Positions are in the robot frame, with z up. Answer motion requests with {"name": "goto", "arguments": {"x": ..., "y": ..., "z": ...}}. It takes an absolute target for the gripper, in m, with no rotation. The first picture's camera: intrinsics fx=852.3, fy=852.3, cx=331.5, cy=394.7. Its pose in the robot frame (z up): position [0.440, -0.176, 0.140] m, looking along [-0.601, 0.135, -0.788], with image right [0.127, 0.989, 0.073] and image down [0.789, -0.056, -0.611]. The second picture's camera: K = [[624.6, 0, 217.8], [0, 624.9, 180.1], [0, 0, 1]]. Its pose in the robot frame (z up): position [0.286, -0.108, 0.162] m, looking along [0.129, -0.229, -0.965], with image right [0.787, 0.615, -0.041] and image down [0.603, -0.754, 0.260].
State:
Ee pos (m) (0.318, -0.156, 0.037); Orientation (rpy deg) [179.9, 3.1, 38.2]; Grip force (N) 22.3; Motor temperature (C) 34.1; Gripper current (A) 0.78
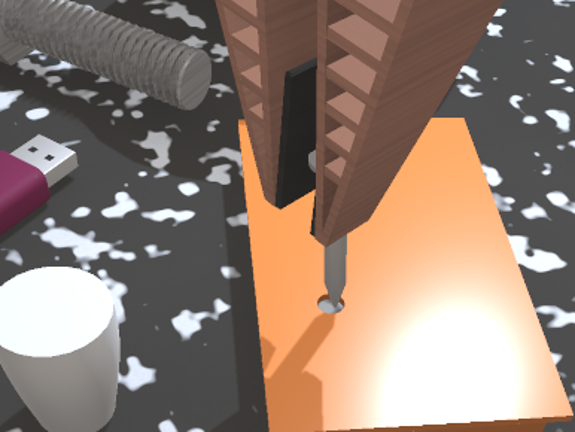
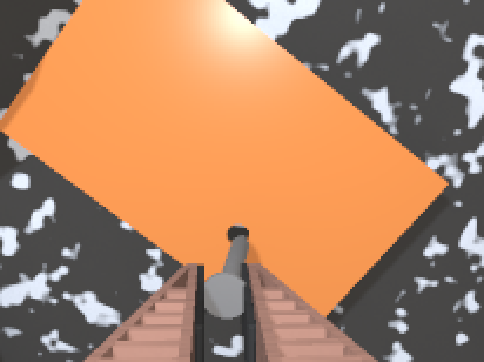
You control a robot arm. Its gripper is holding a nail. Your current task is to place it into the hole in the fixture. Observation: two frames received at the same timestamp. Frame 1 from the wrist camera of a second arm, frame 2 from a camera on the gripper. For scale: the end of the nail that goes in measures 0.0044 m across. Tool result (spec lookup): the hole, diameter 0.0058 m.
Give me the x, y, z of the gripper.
(0.318, -0.156, 0.037)

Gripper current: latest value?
0.78 A

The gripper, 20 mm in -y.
{"name": "goto", "arguments": {"x": 0.318, "y": -0.176, "z": 0.037}}

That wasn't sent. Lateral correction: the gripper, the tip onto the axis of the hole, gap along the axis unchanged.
{"name": "goto", "arguments": {"x": 0.317, "y": -0.157, "z": 0.037}}
